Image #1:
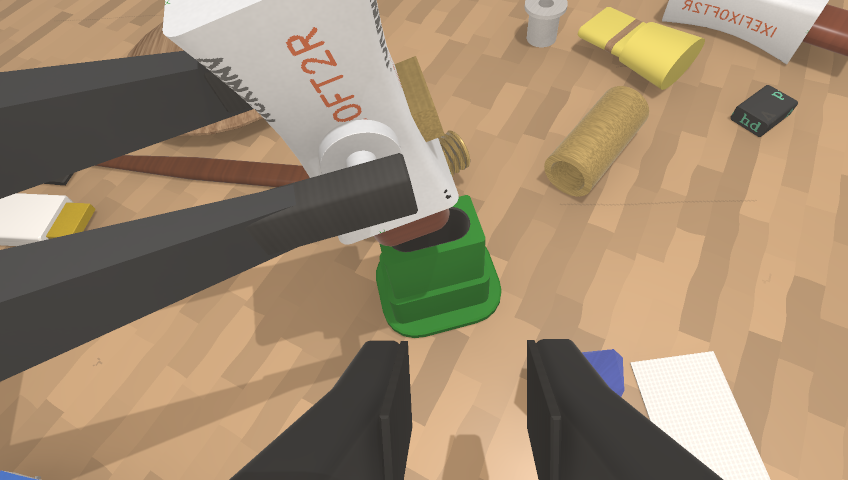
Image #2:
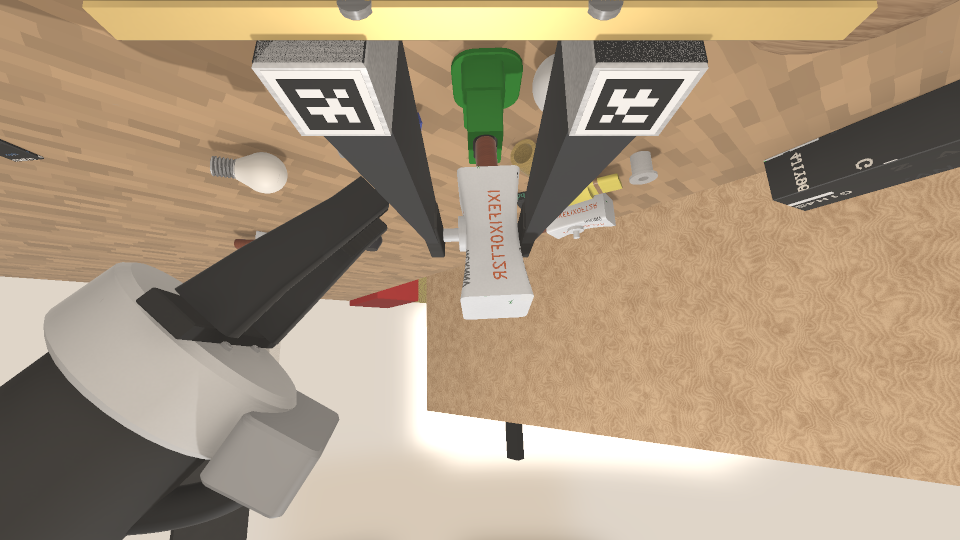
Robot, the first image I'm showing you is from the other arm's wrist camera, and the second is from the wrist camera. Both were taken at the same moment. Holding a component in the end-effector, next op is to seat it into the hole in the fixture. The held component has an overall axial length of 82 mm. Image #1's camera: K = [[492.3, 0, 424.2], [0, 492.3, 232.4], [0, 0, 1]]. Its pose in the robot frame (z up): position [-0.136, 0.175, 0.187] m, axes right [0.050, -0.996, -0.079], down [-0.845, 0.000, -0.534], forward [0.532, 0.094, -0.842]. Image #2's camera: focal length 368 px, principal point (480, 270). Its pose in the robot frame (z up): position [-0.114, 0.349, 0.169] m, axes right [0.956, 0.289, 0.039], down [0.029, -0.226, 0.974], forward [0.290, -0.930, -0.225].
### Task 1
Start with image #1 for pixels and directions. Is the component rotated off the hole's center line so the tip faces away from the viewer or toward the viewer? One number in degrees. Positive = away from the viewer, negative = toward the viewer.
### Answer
1

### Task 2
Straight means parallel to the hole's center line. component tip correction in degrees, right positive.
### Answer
-11

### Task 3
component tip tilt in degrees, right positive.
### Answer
11

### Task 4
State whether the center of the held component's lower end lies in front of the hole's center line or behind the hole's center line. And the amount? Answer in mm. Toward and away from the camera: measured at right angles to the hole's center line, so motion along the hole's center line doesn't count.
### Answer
In front, 0.6 mm

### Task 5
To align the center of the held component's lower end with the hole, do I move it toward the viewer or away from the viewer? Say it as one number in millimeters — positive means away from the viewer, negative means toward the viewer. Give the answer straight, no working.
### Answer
0.6
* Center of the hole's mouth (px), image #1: (428, 228)
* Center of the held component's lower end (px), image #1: (412, 224)
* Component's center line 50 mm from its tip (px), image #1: (343, 100)
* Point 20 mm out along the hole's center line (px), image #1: (423, 187)
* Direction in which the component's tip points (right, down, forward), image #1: [0.26, 0.49, 0.83]
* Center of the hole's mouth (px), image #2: (485, 148)
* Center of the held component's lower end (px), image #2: (485, 151)
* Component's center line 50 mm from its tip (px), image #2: (491, 239)
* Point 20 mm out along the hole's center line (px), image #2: (486, 184)
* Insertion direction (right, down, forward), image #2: [-0.04, -0.97, 0.22]
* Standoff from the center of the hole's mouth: 4.4 mm
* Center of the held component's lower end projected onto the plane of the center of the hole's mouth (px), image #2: (485, 143)
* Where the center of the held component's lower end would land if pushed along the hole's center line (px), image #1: (414, 232)

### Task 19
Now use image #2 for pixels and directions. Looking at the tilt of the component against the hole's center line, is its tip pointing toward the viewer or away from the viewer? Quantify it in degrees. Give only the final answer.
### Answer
Away, 11°

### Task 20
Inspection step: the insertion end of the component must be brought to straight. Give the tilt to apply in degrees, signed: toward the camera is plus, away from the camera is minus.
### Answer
11°
